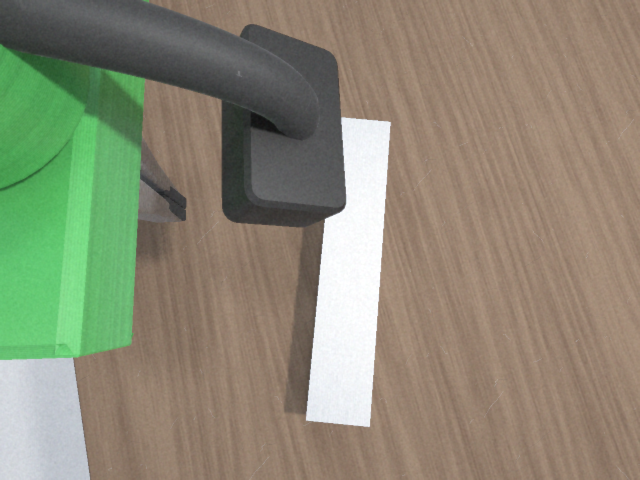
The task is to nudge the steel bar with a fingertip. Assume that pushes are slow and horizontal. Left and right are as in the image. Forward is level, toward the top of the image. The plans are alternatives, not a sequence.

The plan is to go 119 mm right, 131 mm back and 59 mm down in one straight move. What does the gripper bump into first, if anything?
The steel bar

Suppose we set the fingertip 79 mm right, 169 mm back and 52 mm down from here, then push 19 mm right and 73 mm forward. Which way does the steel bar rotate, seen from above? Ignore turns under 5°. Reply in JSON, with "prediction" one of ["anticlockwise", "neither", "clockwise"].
{"prediction": "neither"}

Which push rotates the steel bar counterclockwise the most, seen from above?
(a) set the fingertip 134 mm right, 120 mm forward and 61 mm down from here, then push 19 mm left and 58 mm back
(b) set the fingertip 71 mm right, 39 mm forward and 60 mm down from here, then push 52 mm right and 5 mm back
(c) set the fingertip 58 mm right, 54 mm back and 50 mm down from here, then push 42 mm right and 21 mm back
(c)

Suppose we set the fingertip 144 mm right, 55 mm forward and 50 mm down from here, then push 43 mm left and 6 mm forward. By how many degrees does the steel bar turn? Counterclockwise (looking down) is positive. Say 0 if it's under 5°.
16

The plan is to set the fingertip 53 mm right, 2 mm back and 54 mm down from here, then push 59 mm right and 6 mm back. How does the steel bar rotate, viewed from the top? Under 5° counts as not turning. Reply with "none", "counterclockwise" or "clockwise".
clockwise

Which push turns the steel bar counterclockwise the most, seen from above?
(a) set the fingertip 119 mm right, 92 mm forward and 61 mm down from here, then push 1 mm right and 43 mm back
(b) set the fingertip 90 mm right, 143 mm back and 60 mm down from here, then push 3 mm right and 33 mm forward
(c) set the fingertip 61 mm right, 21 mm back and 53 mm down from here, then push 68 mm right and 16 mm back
(c)
